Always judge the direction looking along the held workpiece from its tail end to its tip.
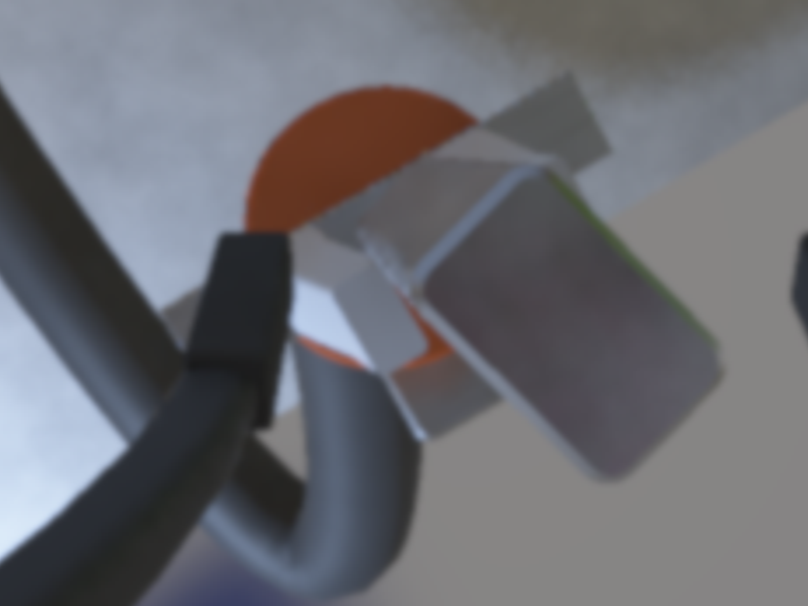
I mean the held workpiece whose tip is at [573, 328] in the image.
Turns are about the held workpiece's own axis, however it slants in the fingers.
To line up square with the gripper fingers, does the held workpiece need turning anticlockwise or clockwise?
Anticlockwise

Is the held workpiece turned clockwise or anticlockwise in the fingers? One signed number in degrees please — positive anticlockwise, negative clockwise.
-15
